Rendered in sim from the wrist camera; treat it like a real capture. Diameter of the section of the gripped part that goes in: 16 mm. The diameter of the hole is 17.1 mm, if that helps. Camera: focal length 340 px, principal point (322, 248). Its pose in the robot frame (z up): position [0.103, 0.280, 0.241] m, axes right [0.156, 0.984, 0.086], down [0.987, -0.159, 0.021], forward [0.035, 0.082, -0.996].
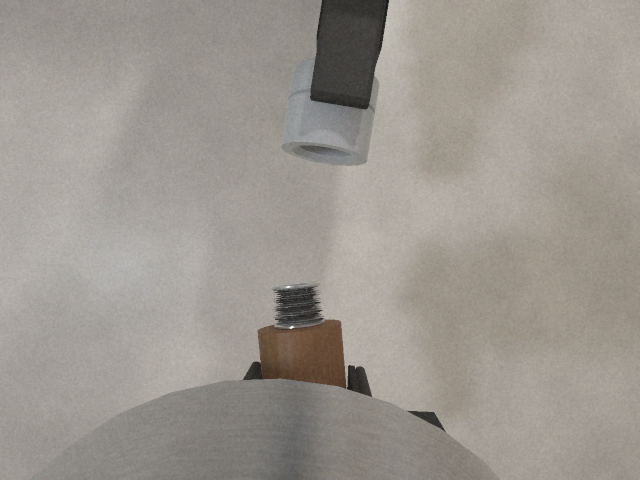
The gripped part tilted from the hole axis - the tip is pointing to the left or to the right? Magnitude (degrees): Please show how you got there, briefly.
Tip at (296, 283)
20 mm back along its center line: (301, 349)
If it were straight, that would be at (286, 346)
The difference has a component of 15.7 px to the right
At about 3.24 px/mm, that's 15.7 / 3.24 = 4.8 mm
Its back end leans asin(4.8 / 20) = 14° that way, so its tip points to the left
So: 14 degrees left
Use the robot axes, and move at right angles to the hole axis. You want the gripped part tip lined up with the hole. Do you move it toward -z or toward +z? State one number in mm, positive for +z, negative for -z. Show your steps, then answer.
Move to the right ≈ 2.5 mm, along [0.31, 0.95, 0.04]
Move further from the camera ≈ 3.9 mm, along [-0.03, 0.05, -1.00]
z: 2.5 × 0.04 + 3.9 × -1.0 = -3.8 mm
So: -3.8
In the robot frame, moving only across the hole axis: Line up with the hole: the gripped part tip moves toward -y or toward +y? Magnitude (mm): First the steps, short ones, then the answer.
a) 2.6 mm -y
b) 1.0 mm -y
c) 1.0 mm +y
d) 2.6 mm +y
Move to the right ≈ 2.5 mm, along [0.31, 0.95, 0.04]
Move further from the camera ≈ 3.9 mm, along [-0.03, 0.05, -1.00]
y: 2.5 × 0.95 + 3.9 × 0.05 = 2.6 mm
So: d
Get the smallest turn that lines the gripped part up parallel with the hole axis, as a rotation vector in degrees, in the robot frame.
[2, 9, -14]
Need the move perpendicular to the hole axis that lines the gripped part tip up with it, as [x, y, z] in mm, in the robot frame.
[0.7, 2.6, -3.8]
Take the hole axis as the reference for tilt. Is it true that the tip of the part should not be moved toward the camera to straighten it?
No
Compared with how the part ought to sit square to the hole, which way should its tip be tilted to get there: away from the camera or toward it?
Toward it
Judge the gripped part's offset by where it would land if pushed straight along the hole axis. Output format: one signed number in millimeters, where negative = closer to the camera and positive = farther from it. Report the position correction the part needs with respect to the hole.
3.9
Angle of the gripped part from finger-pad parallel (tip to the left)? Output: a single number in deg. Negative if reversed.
8
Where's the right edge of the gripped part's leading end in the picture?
(319, 281)
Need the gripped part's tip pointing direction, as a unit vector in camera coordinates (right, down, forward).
[-0.10, -0.99, 0.09]
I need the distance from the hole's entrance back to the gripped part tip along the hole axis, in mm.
41.2
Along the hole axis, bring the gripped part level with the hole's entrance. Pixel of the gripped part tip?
(316, 150)
